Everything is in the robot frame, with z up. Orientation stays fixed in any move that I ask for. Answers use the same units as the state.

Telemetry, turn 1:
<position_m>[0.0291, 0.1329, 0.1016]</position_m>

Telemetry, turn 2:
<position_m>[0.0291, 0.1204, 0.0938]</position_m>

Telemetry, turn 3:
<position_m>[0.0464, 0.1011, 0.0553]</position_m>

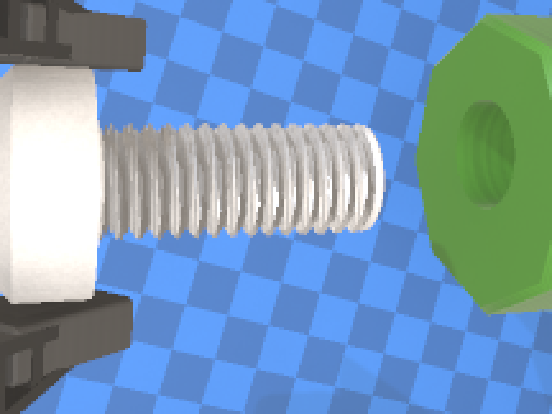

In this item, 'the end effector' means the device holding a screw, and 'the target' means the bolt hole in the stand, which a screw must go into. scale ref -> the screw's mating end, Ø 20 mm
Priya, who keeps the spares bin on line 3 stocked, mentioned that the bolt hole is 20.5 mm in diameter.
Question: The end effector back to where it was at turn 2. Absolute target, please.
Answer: [0.0291, 0.1204, 0.0938]
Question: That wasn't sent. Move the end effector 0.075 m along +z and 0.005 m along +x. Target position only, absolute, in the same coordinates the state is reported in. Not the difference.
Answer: [0.0514, 0.1011, 0.1303]
